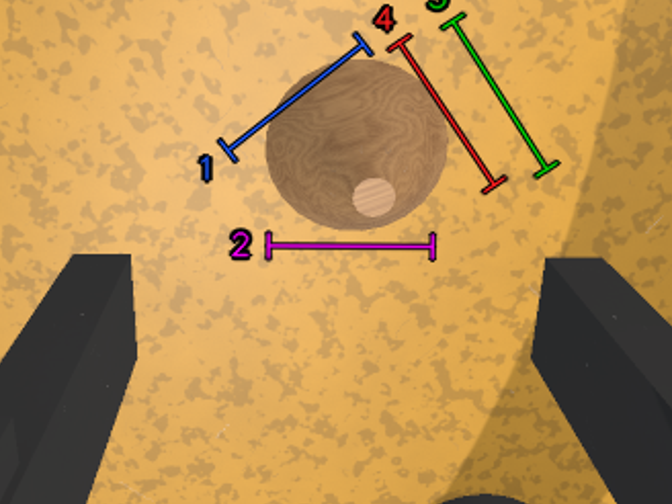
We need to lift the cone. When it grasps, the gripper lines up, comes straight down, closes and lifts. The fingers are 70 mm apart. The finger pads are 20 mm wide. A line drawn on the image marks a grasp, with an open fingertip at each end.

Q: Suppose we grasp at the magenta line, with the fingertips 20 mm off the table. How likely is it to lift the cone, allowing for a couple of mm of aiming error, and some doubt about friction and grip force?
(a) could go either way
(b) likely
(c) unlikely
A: c
